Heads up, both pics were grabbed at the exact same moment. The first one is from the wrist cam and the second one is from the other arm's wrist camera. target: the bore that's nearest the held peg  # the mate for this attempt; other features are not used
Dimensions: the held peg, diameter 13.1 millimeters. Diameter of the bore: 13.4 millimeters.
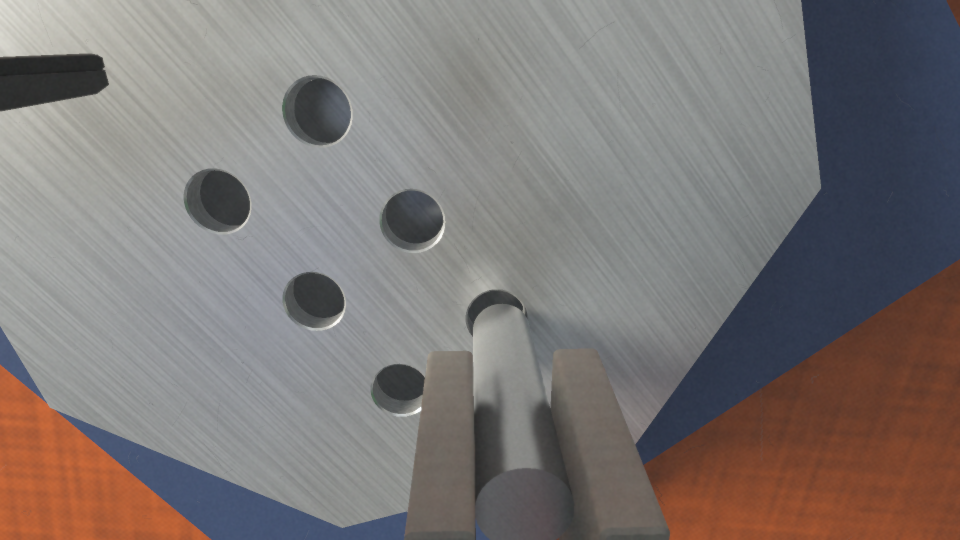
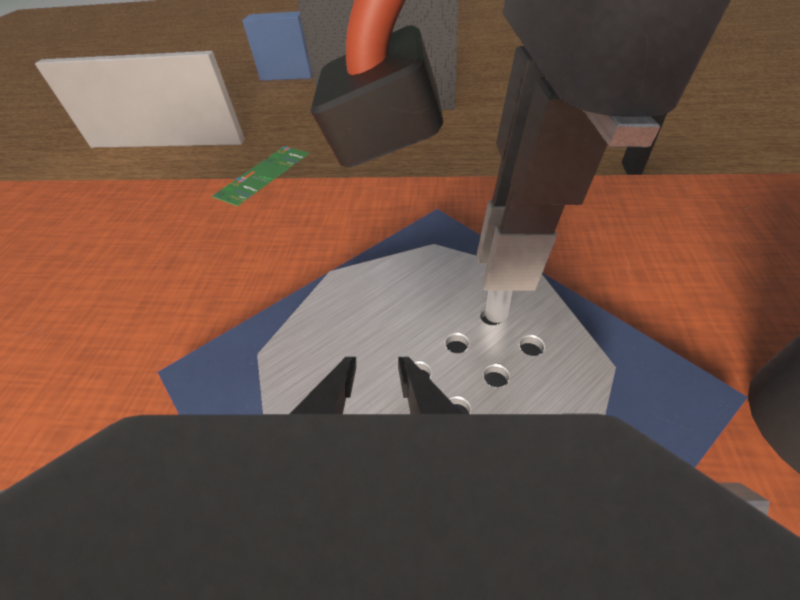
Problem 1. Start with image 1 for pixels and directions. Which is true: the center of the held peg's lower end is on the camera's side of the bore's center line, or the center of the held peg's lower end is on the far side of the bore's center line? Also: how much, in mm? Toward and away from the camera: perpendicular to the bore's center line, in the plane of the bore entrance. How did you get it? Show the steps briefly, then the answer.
Image 1: tip at [501, 330], bore at [496, 318]
Image 2: tip at [496, 314], bore at [491, 316]
Let g be the gap along the axis, d the offset away from image 1's camera, and s the offset to the right in image 1
s ≈ 0.8 mm
In image 1 it looks 2.8 mm out along the axis: 0.39 g + 0.92 d - 0.01 s = 2.8
In image 2 it looks 1.6 mm out along the axis: 0.65 g + 0.29 d + 0.7 s = 1.6
Solving: g = 0.3 mm, d = 2.9 mm
Answer: 2.9 mm to the far side
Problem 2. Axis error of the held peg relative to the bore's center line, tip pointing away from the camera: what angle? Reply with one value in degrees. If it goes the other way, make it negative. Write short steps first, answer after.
Tip at [501, 330]
50 mm back along its center line: [519, 470]
If it were straight, that would be at [519, 470]
The difference has a component of 0.0 px towards the camera
At about 5.81 px/mm, that's 0.0 / 5.81 = 0.0 mm
Its back end leans asin(0.0 / 50) = 0° that way
Answer: 0
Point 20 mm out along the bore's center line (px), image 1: [501, 358]
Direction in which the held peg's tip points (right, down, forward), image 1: [-0.02, -0.30, 0.95]
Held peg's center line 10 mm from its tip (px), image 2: [498, 303]
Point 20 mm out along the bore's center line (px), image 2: [495, 293]
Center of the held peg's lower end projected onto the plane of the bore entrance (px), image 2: [496, 314]
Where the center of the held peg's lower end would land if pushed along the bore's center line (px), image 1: [501, 329]
